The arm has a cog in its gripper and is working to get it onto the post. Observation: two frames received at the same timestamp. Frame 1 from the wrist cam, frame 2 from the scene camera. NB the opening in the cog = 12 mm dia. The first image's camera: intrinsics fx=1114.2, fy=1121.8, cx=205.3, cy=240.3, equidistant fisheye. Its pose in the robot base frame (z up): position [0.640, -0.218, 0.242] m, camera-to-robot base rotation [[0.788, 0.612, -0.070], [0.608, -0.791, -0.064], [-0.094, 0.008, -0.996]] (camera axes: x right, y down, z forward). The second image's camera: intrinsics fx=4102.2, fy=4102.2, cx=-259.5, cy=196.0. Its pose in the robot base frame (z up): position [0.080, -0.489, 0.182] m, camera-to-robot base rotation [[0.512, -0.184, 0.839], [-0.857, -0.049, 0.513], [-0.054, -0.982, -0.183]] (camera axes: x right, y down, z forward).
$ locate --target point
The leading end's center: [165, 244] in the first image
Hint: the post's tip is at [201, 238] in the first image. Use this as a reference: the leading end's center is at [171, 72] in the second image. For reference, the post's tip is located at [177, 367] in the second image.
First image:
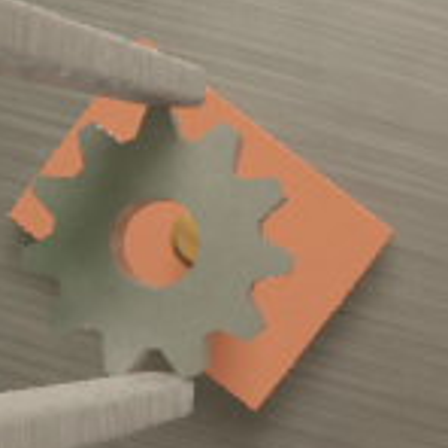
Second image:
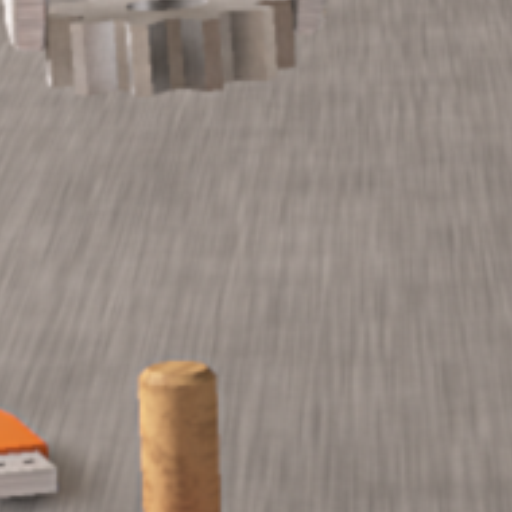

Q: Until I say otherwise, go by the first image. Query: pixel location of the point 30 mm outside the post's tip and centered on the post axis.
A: [182, 239]

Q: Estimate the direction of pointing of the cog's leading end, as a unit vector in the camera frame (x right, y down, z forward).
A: [0.10, 0.03, 0.99]

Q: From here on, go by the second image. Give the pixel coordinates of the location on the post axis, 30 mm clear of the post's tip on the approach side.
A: [170, 171]

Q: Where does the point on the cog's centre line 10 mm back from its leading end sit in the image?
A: [166, 6]

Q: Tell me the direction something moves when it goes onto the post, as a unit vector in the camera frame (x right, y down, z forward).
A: [0.05, 0.98, 0.18]

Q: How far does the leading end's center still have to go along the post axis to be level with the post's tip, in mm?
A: 45 mm

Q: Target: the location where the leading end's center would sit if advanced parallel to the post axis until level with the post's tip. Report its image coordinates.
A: [181, 368]

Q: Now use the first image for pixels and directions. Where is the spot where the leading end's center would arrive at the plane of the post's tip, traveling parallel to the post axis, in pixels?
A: [197, 241]

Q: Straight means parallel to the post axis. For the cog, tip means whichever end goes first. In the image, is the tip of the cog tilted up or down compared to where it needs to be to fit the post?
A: down

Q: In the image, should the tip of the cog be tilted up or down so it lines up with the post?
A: up

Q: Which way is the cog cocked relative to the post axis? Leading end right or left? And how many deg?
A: Right, 1°

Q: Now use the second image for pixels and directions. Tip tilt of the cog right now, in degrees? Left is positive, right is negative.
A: -2°

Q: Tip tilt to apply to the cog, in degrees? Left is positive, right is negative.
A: +2°
